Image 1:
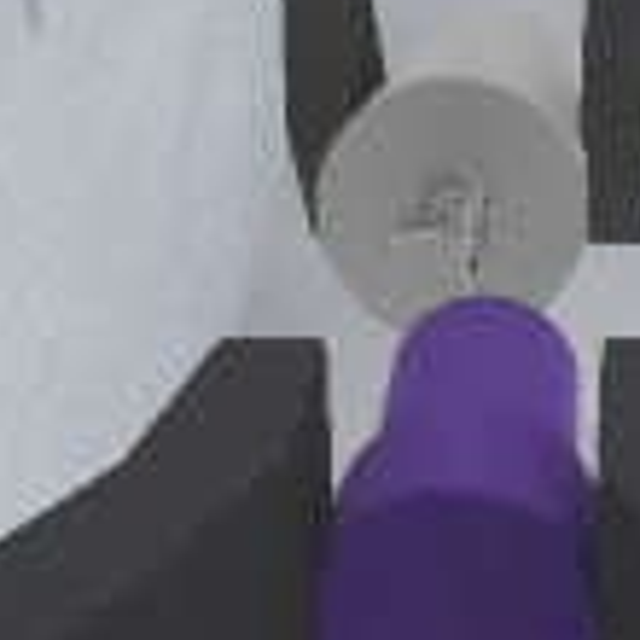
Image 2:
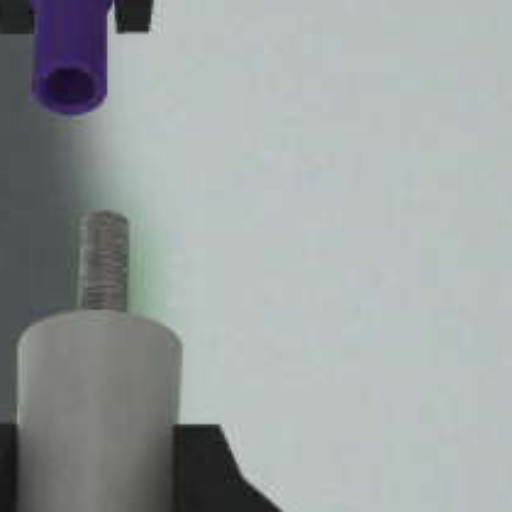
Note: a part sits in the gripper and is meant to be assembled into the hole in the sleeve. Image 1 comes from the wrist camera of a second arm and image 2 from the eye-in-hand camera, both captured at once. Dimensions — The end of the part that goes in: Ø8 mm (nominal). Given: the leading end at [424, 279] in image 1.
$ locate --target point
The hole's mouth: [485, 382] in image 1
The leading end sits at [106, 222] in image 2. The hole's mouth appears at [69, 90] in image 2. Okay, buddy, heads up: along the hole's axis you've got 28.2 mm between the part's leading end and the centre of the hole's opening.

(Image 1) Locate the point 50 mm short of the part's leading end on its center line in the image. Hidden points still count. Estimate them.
[476, 148]
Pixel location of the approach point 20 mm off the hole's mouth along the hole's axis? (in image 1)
[496, 292]
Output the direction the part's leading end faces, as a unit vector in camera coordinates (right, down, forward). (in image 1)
[-0.04, 0.23, -0.97]
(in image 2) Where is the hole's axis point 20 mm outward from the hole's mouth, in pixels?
[67, 178]
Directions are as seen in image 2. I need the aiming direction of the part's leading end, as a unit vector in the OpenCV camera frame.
[0.02, -0.87, 0.49]
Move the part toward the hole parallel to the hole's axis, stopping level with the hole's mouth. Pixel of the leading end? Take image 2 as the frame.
[105, 95]
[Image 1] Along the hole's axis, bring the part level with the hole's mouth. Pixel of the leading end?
[398, 403]
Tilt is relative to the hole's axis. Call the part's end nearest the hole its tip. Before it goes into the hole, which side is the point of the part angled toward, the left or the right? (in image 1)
It's angled toward the left.
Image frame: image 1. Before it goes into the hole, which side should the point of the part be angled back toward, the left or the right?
It should be angled back toward the right.
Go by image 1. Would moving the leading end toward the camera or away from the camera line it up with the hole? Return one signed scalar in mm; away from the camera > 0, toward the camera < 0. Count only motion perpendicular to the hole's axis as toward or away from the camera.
-3
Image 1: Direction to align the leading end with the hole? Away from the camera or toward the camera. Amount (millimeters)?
toward, 3 mm
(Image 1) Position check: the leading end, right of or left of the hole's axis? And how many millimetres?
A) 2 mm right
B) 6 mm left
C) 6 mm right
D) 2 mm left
B
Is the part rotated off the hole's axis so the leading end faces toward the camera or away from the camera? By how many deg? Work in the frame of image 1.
toward, 2°
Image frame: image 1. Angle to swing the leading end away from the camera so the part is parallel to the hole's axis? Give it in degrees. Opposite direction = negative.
2
